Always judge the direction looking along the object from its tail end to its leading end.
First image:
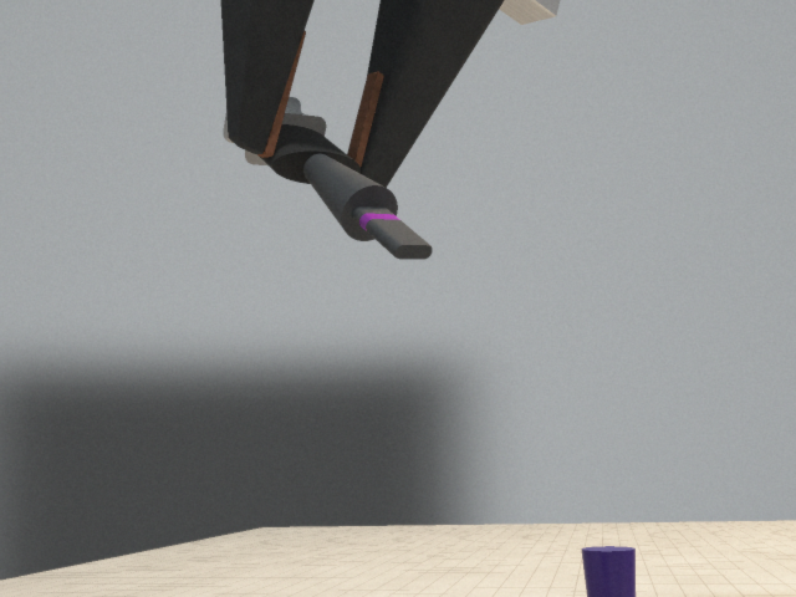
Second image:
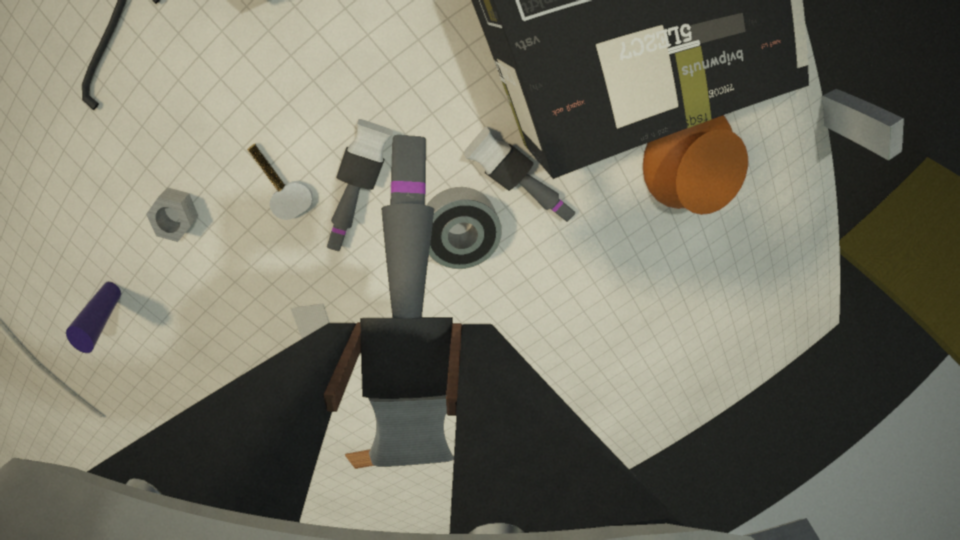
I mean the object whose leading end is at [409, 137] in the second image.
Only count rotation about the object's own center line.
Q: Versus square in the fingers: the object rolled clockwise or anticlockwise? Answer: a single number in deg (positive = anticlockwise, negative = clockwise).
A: -18
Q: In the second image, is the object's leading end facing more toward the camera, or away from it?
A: away
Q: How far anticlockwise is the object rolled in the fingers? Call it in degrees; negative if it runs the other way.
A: -18
